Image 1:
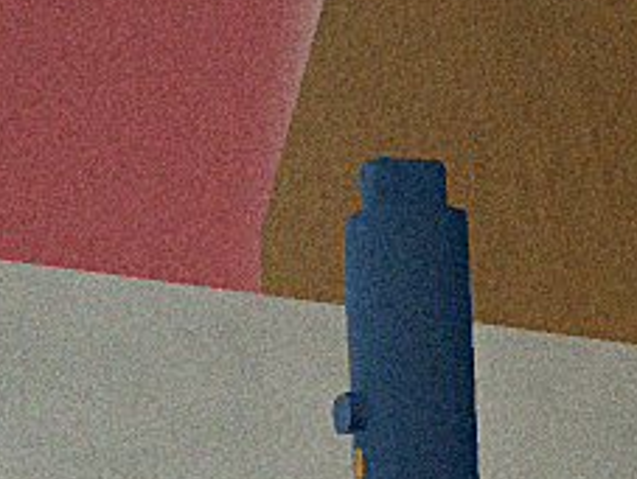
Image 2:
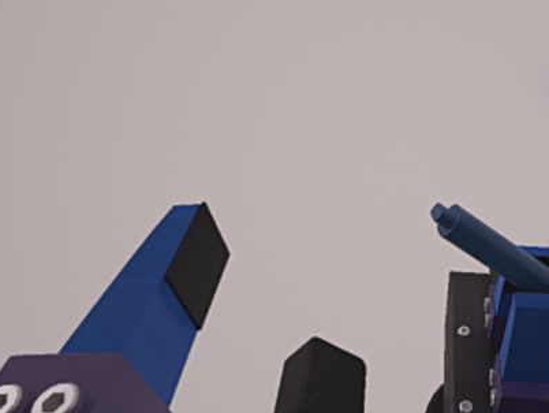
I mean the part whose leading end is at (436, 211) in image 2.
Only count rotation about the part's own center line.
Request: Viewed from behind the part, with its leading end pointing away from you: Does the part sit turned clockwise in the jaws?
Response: Yes
